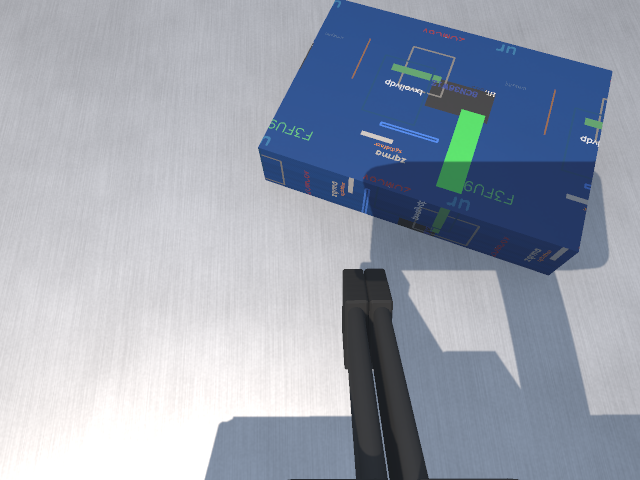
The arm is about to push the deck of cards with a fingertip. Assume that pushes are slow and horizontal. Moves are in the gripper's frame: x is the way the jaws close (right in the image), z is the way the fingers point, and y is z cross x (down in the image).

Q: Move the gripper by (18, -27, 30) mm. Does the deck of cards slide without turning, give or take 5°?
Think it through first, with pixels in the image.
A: The push goes from (362, 300) to (416, 169).
In the image, it goes mostly up.
The center of mass is at (435, 126). Projected to the push's height, it's at (437, 118).
The push's line passes through the center of mass.
Pushing up, through the center of mass, slides it with almost no turn.
Answer: Yes.

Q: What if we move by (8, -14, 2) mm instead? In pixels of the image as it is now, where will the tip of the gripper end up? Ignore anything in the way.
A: (393, 249)

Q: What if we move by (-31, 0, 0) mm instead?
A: (246, 301)
